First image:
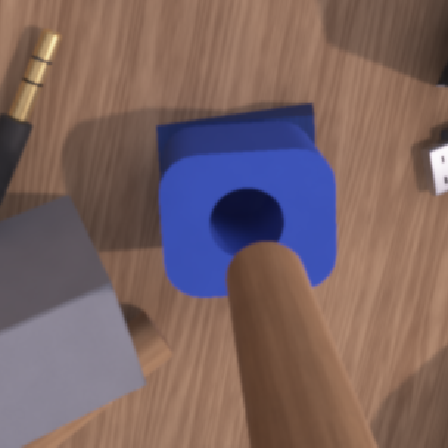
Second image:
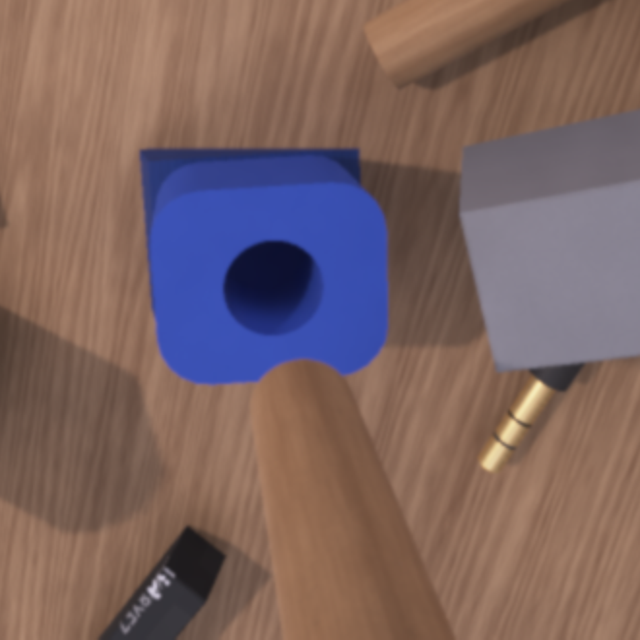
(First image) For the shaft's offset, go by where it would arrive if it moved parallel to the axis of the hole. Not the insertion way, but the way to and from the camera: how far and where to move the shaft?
5.9 mm farther from the camera
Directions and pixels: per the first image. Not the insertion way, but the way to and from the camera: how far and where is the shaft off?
5.9 mm too close to the camera
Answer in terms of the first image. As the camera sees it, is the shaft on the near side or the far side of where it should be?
the near side
